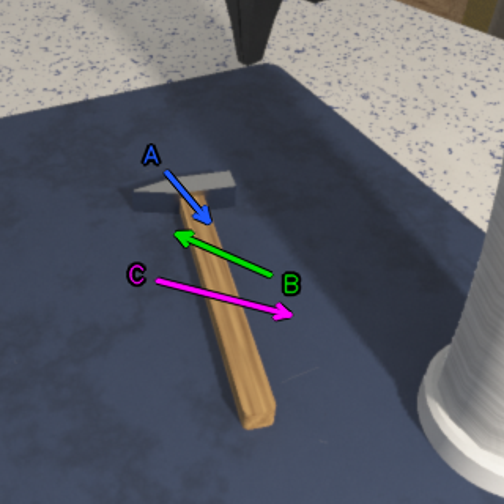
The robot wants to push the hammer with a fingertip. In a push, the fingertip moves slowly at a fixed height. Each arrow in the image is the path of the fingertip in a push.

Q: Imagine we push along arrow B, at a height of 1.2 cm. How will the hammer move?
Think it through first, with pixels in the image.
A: The push goes from [270, 274] to [177, 234].
In the image, it goes mostly left.
The center of mass is at [196, 205].
The push's line passes below the center of mass.
Pushing left, below the center of mass, turns it clockwise.
Answer: It slides, and turns clockwise by about 35° (seen from above).
